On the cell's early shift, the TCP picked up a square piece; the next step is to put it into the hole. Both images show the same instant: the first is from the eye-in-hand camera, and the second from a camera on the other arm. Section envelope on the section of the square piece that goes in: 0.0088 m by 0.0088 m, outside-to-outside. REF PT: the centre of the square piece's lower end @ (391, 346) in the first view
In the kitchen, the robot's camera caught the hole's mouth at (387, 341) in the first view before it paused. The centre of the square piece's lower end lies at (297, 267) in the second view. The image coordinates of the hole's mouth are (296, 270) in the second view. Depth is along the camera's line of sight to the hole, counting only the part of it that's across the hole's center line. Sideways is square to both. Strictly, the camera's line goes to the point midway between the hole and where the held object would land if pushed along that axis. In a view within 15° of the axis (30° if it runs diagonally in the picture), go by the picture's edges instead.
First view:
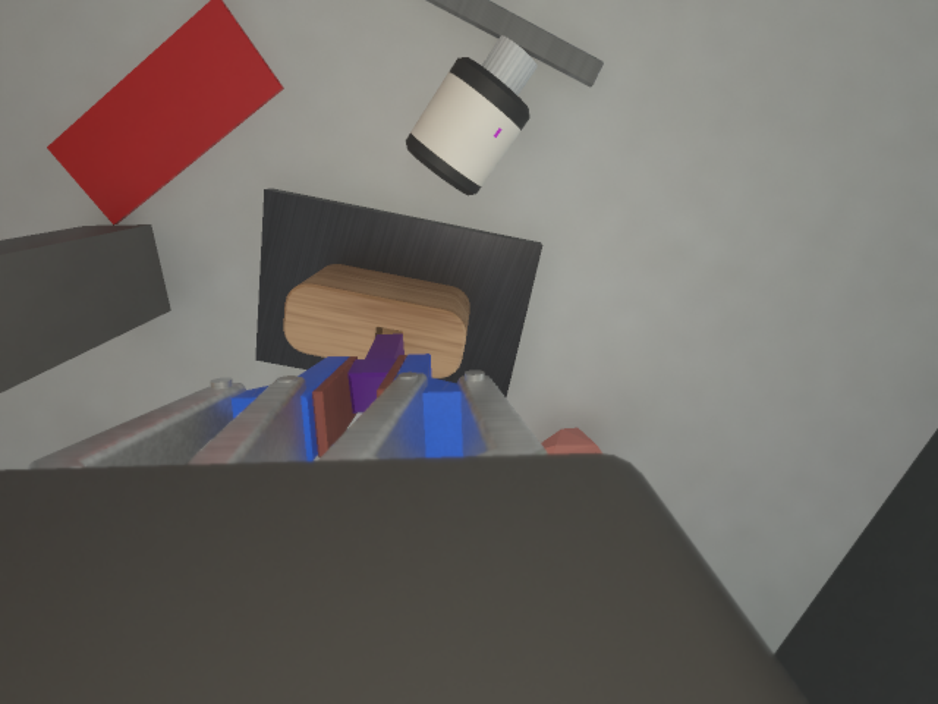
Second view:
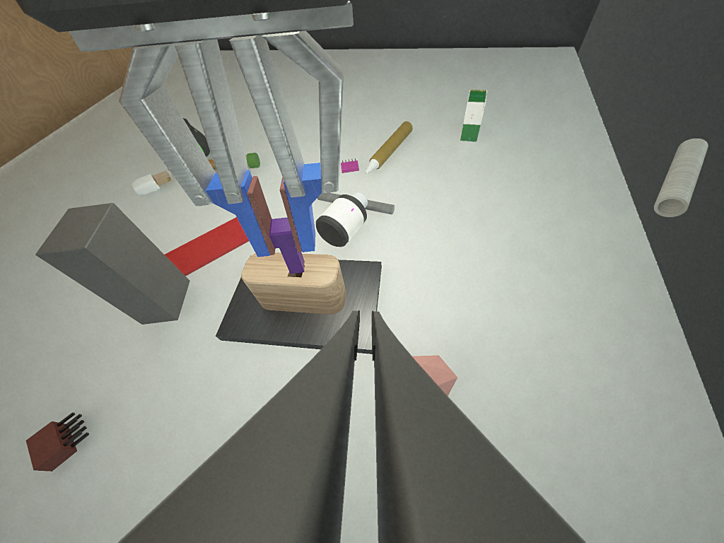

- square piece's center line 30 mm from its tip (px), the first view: (376, 382)
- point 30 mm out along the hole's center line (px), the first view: (368, 375)
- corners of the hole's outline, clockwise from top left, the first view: (376, 326), (402, 331), (398, 355), (372, 351)
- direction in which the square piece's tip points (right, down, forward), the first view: [-0.01, -0.36, 0.93]
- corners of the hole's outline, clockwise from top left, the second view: (291, 264), (304, 265), (301, 277), (287, 276)
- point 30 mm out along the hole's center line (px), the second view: (281, 239)
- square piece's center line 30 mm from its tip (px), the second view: (285, 235)
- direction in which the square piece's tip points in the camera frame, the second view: [0.05, 0.58, 0.81]
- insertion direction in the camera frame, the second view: [0.09, 0.59, 0.81]
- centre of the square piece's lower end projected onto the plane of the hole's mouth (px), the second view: (299, 271)
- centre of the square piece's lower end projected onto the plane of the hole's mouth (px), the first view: (393, 342)
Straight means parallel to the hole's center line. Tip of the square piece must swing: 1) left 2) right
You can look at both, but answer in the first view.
2
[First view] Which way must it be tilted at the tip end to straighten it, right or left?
right
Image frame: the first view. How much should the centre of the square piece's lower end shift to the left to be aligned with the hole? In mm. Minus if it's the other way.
1.8
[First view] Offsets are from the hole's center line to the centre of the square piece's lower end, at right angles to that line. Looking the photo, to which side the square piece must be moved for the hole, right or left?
Left
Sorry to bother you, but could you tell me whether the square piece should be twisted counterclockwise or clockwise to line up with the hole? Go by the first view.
Clockwise
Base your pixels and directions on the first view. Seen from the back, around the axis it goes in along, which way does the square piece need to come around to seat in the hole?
Clockwise
